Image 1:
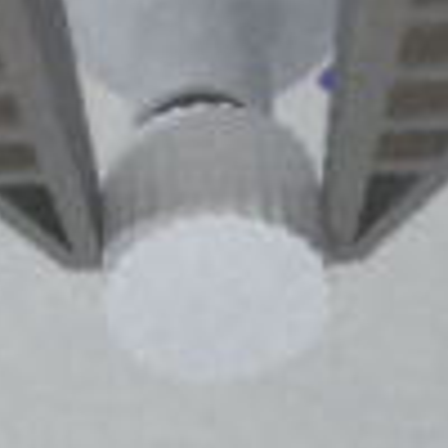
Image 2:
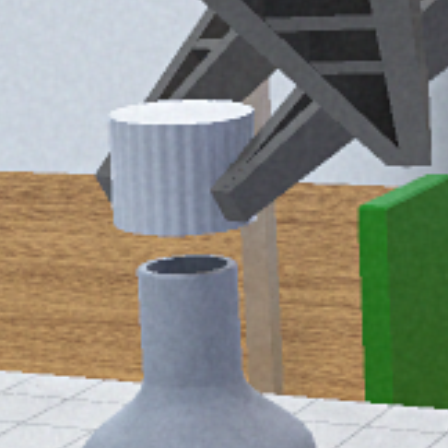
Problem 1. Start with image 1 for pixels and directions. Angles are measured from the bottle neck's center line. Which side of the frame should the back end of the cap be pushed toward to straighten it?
Left

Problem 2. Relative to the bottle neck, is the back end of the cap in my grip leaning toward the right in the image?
Yes

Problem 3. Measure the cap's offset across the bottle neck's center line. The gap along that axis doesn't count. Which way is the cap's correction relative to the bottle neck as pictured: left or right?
Left

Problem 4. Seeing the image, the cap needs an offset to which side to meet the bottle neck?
The left

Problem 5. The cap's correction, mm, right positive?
-0.7 mm
